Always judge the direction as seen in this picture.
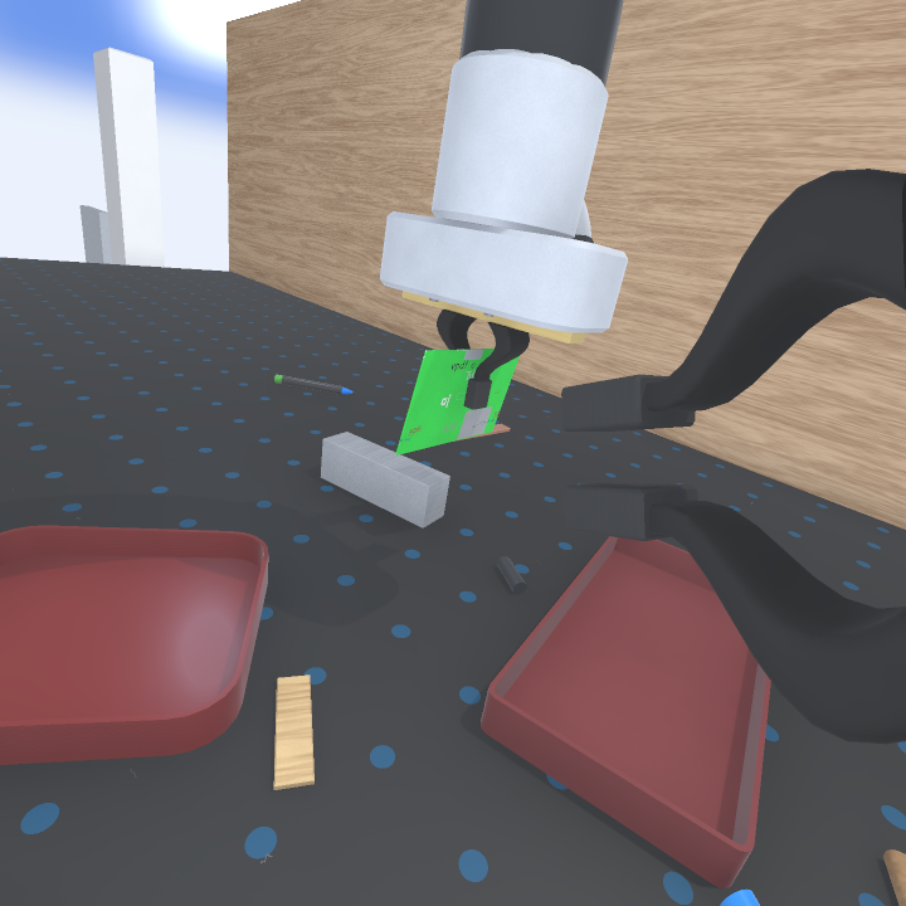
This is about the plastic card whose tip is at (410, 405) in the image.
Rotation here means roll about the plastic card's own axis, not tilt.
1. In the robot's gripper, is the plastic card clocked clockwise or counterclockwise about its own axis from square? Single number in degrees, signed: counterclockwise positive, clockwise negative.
-7.8
